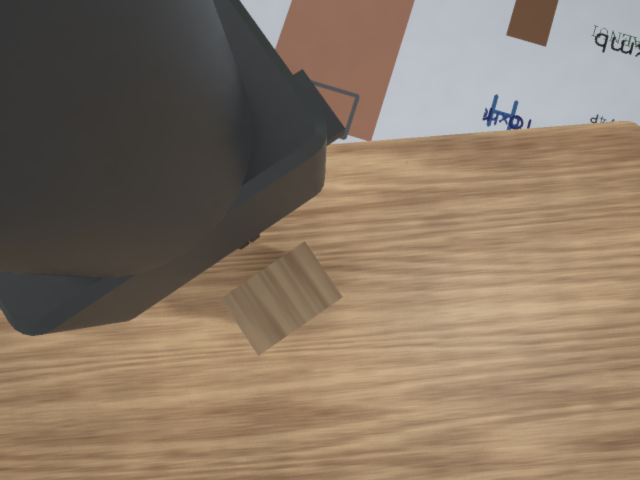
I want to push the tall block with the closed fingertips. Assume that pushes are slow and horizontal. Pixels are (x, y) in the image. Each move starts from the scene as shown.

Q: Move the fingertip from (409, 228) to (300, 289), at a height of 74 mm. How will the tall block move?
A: It starts to tip over.

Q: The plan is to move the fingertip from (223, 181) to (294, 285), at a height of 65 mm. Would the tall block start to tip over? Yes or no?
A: Yes
